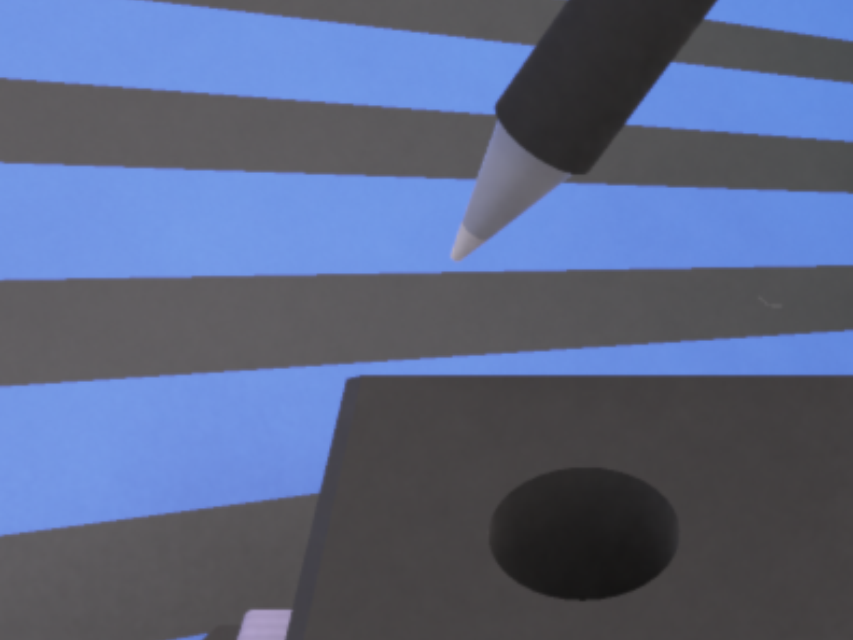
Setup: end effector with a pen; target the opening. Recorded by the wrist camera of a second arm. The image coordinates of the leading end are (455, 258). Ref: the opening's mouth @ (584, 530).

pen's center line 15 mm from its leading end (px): (569, 99)

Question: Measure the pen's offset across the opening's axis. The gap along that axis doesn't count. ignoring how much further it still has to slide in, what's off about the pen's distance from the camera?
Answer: it's too far

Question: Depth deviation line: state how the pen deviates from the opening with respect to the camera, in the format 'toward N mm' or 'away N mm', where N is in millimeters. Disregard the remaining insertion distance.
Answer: away 17 mm
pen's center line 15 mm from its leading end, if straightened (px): (442, 70)
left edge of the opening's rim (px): (488, 535)
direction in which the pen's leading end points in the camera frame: [-0.56, 0.71, 0.42]

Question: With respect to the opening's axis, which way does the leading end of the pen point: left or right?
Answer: left
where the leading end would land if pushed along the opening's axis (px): (463, 381)

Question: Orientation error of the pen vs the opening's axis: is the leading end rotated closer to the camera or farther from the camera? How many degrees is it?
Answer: 1° closer
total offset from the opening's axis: 19 mm
